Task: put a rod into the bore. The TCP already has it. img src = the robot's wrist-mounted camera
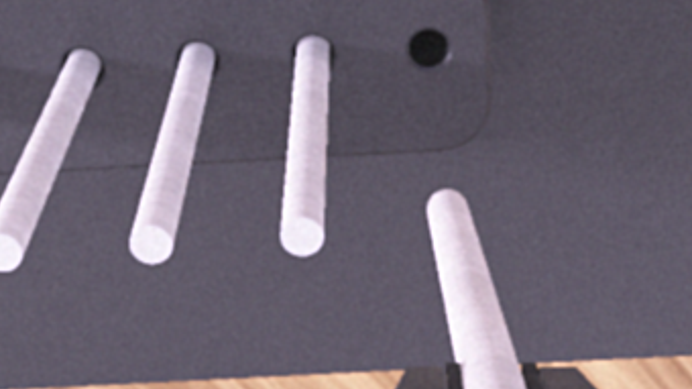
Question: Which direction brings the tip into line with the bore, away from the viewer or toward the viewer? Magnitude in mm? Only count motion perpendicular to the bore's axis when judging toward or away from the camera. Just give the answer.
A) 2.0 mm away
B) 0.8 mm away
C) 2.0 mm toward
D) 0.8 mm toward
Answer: C
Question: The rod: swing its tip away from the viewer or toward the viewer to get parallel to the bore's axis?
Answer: Toward
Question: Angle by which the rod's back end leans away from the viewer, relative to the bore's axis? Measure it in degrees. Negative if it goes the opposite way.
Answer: -14
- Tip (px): [447, 209]
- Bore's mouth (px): [428, 49]
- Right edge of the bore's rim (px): [449, 46]
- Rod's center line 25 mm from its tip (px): [462, 268]
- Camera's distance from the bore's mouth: 19.7 cm
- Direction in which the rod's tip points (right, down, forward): [0.01, -0.23, 0.97]
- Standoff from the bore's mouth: 42.9 mm
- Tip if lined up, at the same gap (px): [448, 191]
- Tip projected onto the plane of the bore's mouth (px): [428, 64]
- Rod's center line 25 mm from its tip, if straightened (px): [463, 330]
